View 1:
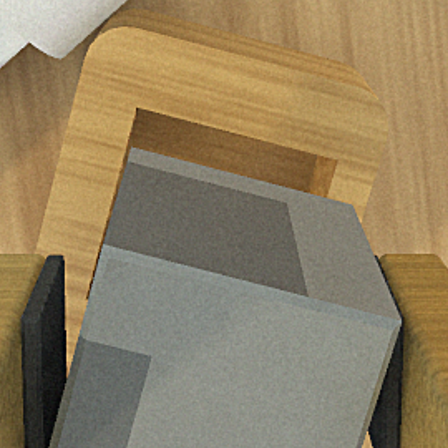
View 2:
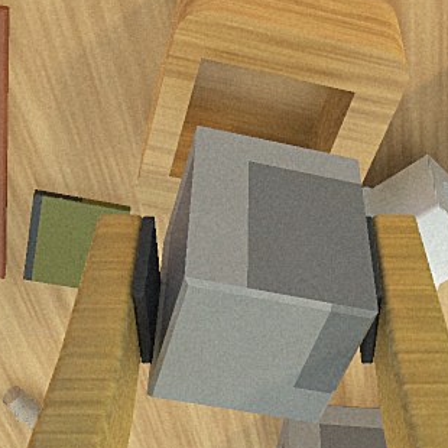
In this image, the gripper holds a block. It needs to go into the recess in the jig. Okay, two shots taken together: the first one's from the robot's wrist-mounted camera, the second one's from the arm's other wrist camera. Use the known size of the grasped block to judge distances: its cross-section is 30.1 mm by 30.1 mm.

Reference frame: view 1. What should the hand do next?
It's lined up and straight, so guide it straight in.

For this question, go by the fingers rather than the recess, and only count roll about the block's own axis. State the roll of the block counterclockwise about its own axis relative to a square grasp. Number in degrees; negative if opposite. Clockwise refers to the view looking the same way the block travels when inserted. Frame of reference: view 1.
-15
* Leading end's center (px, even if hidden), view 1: (212, 278)
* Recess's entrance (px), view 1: (210, 230)
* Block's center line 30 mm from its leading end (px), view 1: (212, 388)
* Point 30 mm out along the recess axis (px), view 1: (210, 313)
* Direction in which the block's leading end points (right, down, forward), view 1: [0.00, -0.16, 0.99]
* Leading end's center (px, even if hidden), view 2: (257, 199)
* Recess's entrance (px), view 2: (258, 135)
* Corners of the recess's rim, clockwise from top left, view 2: (201, 57), (355, 92), (308, 204), (168, 176)
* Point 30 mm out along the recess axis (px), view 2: (258, 239)
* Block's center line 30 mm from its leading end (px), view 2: (256, 322)
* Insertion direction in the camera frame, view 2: [0.00, -0.65, 0.76]
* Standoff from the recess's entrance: 19.2 mm
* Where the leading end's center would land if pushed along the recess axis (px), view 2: (257, 136)
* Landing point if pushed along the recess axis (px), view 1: (212, 229)
